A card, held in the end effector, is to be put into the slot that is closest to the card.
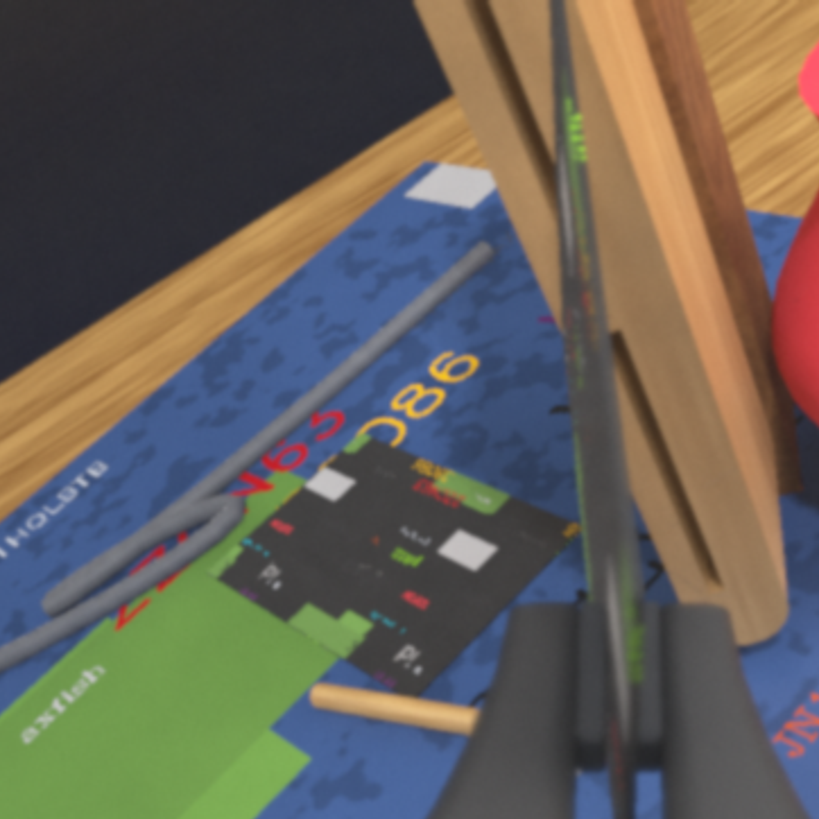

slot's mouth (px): [504, 71]
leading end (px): [558, 160]
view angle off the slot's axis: 25°
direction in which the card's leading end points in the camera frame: [-0.10, -0.83, 0.55]
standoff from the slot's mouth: 9.9 mm
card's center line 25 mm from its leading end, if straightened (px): [546, 276]
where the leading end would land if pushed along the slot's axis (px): [562, 120]

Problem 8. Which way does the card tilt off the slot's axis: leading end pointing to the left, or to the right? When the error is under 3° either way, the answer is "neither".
left

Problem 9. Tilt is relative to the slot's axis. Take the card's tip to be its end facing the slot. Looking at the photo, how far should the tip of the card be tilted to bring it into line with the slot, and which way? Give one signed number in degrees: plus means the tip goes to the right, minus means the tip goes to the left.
8°

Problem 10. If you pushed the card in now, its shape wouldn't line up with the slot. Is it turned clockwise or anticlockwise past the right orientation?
It's turned clockwise past it.

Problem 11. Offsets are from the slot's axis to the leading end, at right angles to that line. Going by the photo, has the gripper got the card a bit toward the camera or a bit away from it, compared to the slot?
A bit away from the camera, 4.6 mm.

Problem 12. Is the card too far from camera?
Yes

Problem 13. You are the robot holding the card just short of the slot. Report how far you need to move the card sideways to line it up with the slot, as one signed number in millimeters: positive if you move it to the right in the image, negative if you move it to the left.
-7.8 mm

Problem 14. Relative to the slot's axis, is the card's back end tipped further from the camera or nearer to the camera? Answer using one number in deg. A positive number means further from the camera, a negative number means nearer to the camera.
6
